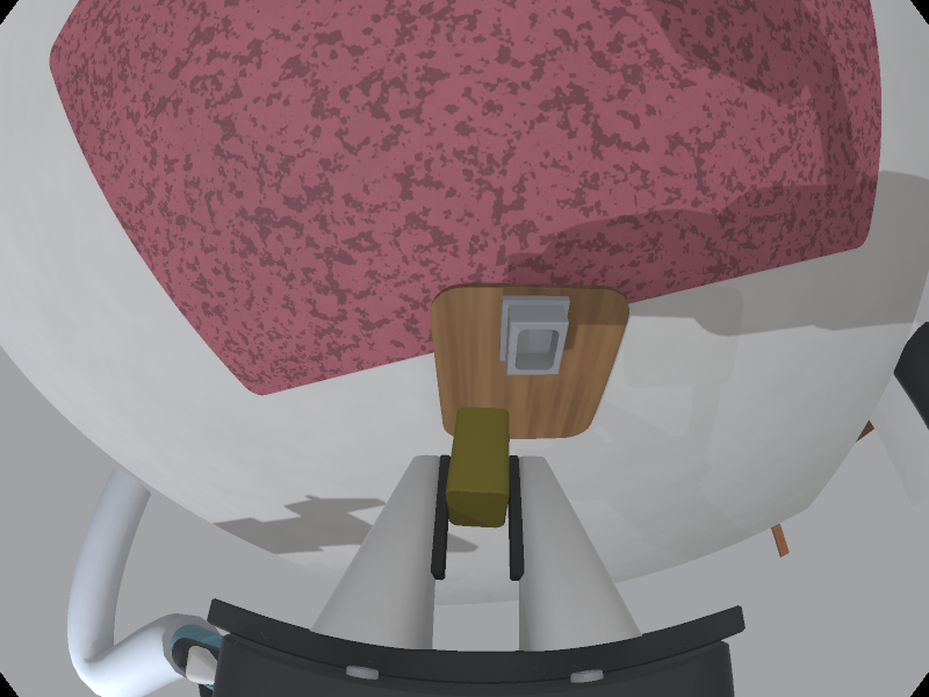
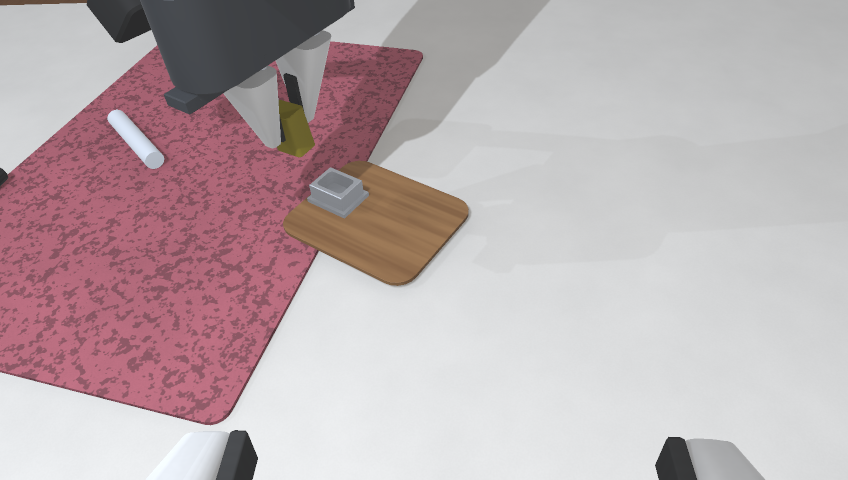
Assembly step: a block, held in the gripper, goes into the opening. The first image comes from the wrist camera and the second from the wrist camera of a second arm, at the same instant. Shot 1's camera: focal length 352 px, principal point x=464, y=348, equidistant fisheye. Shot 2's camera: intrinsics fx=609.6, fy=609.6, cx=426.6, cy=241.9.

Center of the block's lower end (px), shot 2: x=296, y=147
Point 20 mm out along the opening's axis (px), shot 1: x=544, y=397
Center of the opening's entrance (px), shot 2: x=335, y=182
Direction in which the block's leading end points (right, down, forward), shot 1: [0.09, -0.59, 0.80]
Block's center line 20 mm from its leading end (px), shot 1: x=477, y=499

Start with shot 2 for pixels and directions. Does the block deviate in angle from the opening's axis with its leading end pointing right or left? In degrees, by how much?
Right, 5.9°
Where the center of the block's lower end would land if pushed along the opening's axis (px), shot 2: x=308, y=198
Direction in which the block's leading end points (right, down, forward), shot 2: [0.15, 0.69, 0.71]
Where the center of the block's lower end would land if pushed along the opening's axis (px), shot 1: x=482, y=341

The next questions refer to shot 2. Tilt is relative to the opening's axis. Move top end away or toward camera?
toward

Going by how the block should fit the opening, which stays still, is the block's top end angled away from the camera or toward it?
The top end is angled 1.8 degrees away from the camera.

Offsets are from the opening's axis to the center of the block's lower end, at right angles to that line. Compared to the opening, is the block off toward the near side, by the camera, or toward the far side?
Toward the near side, 9 mm.

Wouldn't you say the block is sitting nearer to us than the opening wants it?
Yes
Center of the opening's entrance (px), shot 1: x=536, y=350

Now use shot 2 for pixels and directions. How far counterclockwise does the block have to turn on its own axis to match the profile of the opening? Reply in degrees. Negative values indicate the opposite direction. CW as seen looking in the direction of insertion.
0.0
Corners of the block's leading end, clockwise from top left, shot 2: x=276, y=150, x=292, y=136, x=316, y=144, x=300, y=158
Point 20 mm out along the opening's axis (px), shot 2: x=330, y=153
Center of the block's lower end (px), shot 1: x=482, y=430
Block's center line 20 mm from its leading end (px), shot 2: x=284, y=114

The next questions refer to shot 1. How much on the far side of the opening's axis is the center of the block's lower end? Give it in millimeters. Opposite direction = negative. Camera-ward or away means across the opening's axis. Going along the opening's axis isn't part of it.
-7

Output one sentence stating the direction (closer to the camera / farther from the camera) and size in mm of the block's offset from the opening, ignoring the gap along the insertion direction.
The block is 7 mm closer to the camera.
